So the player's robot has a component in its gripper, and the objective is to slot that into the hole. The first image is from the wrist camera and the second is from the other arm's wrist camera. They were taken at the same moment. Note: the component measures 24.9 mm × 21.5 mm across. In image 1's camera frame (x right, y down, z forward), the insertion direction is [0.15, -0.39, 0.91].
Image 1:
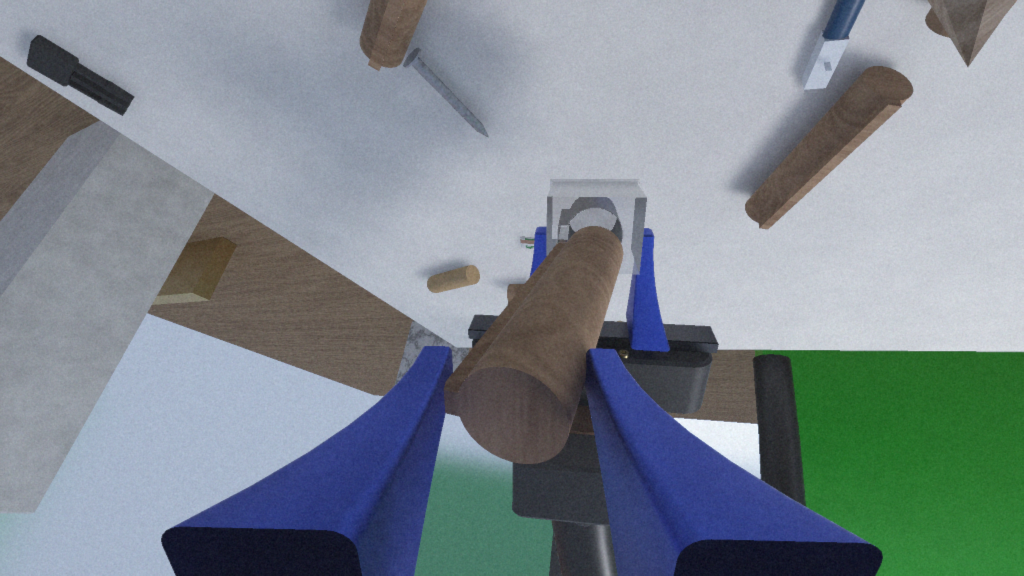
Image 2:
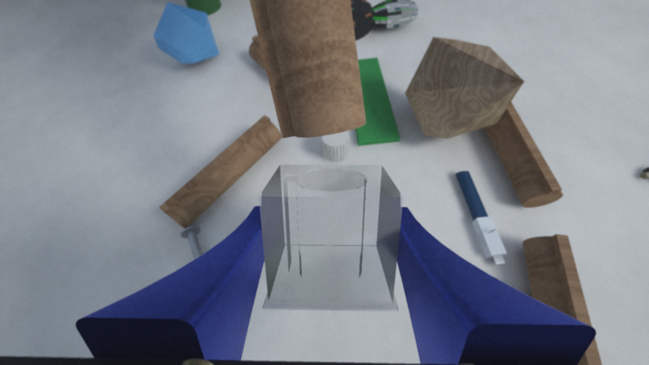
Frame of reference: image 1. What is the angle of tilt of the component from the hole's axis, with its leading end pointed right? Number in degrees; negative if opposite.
10
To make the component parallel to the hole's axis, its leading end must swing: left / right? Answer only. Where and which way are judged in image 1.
left
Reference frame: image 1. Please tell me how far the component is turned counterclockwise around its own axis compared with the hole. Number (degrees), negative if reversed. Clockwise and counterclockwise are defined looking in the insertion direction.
-2
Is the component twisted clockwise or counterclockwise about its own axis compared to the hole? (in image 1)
clockwise
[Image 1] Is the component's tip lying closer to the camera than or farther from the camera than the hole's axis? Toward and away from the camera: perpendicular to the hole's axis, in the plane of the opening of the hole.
farther
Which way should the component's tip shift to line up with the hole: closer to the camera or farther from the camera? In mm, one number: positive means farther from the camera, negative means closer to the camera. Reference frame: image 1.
-2.1
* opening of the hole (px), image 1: [594, 236]
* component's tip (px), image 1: [594, 253]
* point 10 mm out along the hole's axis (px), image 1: [594, 243]
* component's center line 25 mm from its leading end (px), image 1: [581, 277]
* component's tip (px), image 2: [330, 128]
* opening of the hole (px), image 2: [330, 178]
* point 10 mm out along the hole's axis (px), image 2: [330, 147]
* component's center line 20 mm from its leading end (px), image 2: [317, 55]
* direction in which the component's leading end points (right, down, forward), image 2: [0.18, 0.93, 0.33]
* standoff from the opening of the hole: 16.2 mm
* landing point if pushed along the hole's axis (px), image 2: [329, 180]
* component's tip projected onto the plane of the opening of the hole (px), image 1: [593, 241]
